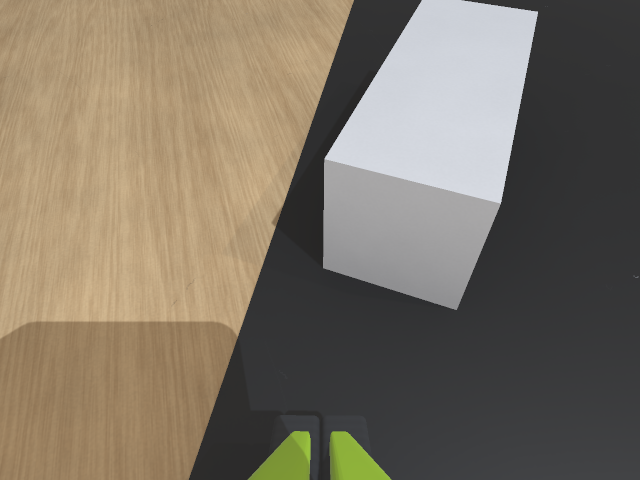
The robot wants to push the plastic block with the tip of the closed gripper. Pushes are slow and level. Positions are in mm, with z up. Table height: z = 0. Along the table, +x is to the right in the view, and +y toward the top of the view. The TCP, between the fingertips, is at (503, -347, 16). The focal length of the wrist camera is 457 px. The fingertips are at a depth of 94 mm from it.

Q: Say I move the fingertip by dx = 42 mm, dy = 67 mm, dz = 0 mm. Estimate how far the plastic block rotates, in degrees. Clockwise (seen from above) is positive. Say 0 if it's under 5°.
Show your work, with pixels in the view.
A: The push goes from (320, 452) to (458, 217).
In the view, it goes mostly up.
The center of mass is at (438, 130). Projected to the push's height, it's at (435, 144).
The push's line passes right of the center of mass.
Pushing up, right of the center of mass, turns it counterclockwise.
Answer: -12
